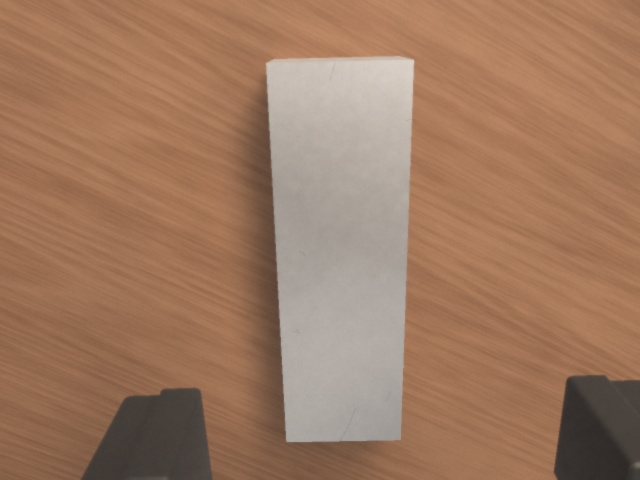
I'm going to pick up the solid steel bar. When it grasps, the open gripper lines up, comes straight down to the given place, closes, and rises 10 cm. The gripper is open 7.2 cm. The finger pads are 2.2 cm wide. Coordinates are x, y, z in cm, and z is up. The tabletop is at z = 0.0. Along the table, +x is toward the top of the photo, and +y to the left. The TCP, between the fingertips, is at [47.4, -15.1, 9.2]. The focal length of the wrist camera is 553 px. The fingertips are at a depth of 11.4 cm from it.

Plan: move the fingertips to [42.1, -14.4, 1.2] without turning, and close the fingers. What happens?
It swings in the fingers, since they grip too far from its center of mass.
